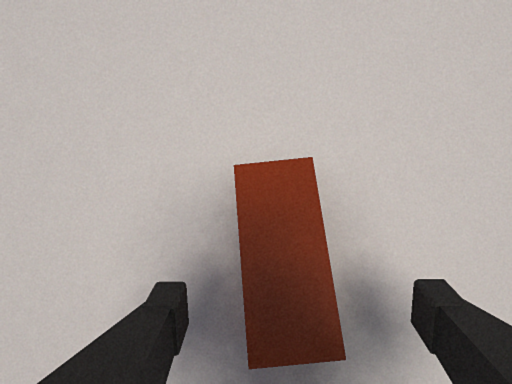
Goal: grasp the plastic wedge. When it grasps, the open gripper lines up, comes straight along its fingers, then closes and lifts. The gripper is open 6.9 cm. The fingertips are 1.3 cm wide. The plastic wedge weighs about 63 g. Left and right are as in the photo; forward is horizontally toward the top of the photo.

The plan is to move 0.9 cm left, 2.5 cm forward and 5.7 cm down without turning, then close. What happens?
The fingers miss it, and close on air.

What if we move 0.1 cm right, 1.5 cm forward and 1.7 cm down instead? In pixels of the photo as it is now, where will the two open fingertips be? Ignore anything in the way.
(200, 251) and (395, 249)

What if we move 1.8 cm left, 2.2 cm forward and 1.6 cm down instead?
(148, 231) and (342, 229)

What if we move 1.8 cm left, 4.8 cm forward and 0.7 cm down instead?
(142, 155) and (345, 151)
